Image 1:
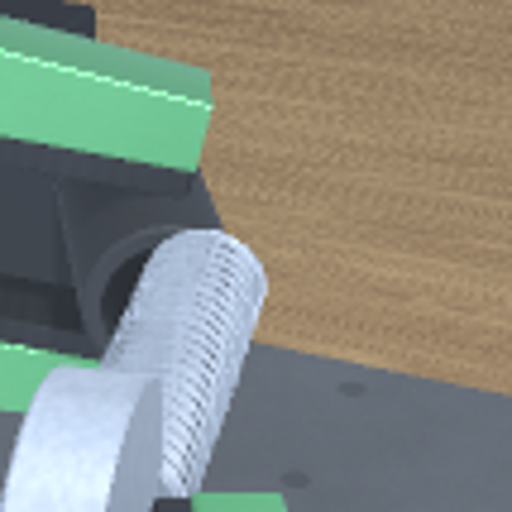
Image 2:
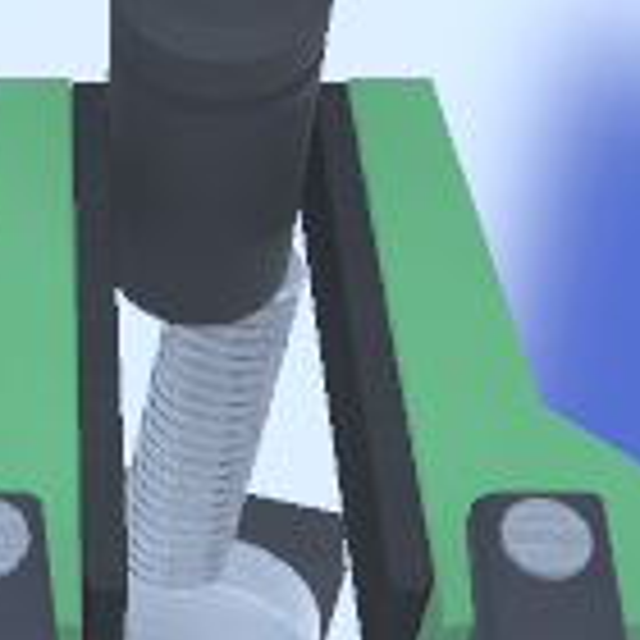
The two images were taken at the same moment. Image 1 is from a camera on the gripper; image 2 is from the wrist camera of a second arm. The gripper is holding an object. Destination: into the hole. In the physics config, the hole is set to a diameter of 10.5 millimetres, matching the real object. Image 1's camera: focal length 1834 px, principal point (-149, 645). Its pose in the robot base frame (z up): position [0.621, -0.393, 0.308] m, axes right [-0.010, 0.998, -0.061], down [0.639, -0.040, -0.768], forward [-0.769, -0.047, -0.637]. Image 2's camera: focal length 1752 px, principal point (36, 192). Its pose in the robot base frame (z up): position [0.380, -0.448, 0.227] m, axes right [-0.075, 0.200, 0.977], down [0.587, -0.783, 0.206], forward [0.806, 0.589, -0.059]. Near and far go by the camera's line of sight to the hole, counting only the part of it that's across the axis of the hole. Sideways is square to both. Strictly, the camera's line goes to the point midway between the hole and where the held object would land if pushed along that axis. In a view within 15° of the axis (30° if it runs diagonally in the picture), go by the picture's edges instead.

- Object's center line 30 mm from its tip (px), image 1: (121, 488)
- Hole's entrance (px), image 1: (163, 305)
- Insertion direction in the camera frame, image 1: [0.02, -0.56, 0.83]
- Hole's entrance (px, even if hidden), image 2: (196, 253)
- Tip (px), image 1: (205, 282)
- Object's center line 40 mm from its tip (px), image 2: (155, 610)
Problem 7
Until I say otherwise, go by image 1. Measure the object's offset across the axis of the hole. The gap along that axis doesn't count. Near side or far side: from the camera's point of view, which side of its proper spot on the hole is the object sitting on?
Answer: Near side
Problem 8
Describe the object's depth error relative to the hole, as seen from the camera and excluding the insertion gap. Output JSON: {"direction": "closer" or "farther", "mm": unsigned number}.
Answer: {"direction": "closer", "mm": 2.3}
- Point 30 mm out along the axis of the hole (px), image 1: (216, 481)
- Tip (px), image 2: (243, 257)
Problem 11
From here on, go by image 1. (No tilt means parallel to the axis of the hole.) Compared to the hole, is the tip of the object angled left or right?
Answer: Right.
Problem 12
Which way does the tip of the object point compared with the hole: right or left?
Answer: Right
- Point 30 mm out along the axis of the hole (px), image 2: (178, 451)
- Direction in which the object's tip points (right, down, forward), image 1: [0.33, -0.61, 0.72]
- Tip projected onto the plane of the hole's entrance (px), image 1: (199, 265)
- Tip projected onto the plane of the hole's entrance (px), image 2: (247, 230)
